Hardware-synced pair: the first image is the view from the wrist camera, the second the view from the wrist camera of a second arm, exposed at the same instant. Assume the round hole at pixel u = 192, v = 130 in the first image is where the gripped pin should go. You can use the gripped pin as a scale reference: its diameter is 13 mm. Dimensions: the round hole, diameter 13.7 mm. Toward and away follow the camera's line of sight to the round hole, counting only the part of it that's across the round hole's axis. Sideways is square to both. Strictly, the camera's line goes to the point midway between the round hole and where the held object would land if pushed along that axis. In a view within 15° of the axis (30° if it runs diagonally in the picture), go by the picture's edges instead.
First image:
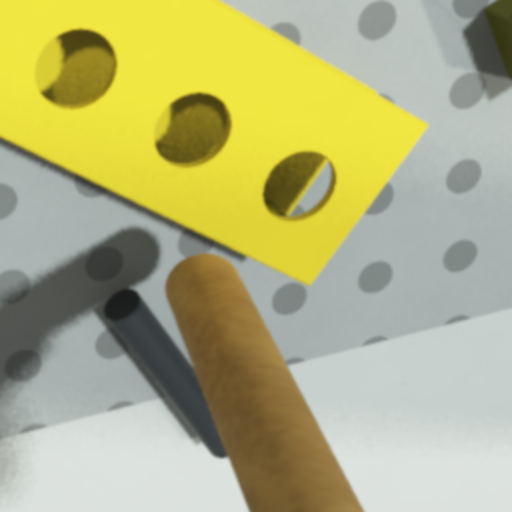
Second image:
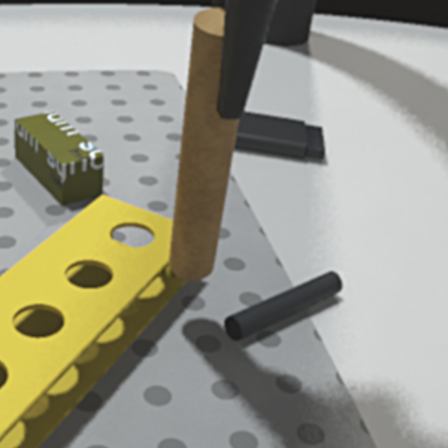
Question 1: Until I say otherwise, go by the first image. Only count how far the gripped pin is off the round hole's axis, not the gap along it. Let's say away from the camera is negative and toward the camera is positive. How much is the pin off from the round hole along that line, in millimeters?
-24 mm
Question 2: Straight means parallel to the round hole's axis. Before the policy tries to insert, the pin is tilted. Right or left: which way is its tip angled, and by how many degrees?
Right, 7 degrees
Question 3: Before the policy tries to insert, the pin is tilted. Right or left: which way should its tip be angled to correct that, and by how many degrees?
Left, 7 degrees
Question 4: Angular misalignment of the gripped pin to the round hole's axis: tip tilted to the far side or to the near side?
far side
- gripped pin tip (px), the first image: [202, 286]
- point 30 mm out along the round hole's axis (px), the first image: [280, 214]
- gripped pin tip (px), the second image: [191, 263]
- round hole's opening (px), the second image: [89, 273]
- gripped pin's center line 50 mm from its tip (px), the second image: [210, 120]
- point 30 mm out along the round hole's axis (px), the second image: [92, 180]
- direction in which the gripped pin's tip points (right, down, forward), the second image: [-0.05, 0.63, 0.77]
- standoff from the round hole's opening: 3 mm
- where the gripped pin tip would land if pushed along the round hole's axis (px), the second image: [190, 271]
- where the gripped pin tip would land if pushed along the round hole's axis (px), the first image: [195, 277]
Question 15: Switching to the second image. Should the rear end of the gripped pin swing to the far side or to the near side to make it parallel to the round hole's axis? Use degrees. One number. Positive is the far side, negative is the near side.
11
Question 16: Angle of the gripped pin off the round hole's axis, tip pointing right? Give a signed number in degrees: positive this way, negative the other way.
1
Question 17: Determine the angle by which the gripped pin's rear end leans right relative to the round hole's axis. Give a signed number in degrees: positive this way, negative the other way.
-1
